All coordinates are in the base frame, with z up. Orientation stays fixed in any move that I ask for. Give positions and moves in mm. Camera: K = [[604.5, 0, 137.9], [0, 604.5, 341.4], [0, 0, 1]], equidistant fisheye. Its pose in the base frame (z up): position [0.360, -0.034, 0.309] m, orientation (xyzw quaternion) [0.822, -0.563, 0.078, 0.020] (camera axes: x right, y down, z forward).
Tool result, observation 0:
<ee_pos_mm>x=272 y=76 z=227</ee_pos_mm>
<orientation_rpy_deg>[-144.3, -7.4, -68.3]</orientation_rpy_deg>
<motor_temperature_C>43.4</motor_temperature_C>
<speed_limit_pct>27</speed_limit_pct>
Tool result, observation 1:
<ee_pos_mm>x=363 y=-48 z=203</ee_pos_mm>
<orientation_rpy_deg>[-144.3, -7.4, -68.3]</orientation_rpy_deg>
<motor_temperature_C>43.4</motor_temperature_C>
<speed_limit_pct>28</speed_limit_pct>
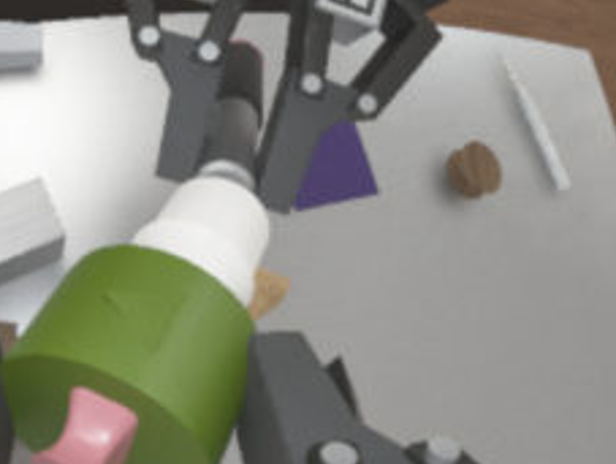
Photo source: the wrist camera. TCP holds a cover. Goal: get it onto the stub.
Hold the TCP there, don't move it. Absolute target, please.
x=363 y=-48 z=203
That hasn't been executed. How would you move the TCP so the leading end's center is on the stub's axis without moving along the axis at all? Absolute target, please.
x=363 y=-48 z=203
